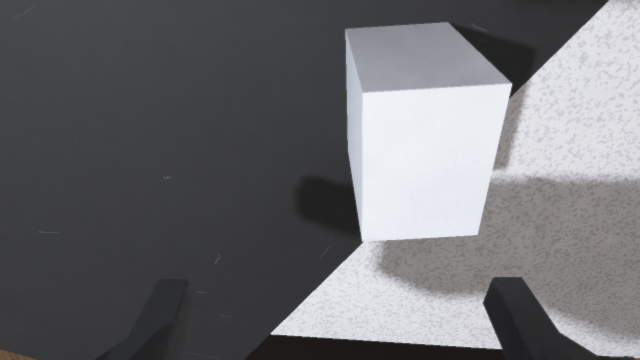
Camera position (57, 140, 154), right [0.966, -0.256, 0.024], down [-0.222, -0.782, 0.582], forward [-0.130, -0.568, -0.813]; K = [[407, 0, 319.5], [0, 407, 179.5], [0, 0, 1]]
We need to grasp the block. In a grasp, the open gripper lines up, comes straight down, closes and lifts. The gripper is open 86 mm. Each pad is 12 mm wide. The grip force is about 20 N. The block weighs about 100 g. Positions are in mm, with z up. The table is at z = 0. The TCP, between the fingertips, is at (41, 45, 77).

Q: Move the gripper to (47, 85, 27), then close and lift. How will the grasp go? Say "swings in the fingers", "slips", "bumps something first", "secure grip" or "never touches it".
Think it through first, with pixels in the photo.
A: Open fingertips: (193, 90) and (451, 92)
Their height above the table: 27 mm
Way in: a finger hits the block at (494, 158).
Answer: bumps something first

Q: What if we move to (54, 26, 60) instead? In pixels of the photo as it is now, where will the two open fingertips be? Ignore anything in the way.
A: (263, 281) and (508, 280)

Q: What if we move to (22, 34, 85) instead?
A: (141, 351) and (432, 348)
